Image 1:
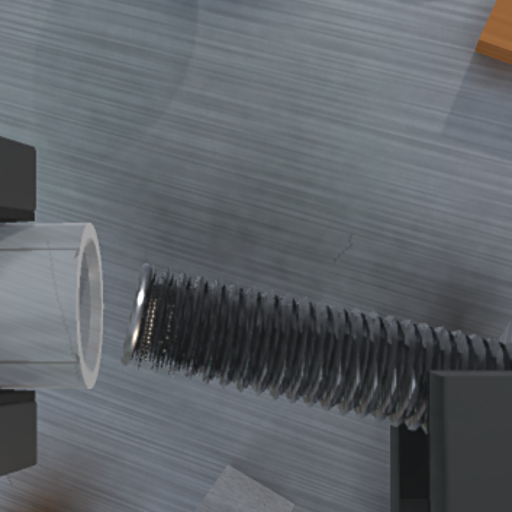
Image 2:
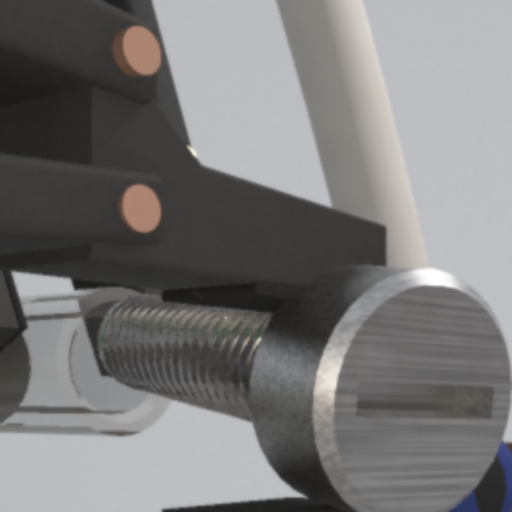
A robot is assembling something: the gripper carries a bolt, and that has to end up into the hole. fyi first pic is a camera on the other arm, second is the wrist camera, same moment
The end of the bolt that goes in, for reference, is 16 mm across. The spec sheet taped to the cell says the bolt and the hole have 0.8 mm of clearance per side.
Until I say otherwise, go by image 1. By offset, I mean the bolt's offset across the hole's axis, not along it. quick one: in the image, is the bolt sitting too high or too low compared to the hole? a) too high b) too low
b
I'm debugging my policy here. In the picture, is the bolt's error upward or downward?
Downward
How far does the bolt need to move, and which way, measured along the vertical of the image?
1.2 mm toward the top
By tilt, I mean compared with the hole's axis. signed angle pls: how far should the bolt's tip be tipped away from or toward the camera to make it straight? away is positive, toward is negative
+8.0°
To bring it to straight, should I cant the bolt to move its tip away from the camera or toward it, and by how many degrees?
Tip away from the camera, 8.0°
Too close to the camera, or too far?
Too close.
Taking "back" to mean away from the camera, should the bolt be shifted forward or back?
back
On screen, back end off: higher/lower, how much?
Lower, 12.6°
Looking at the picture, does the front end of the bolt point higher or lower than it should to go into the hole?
higher
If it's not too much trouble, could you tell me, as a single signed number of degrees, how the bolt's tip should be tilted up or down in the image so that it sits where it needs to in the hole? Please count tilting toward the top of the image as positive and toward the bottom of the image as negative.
-12.6°
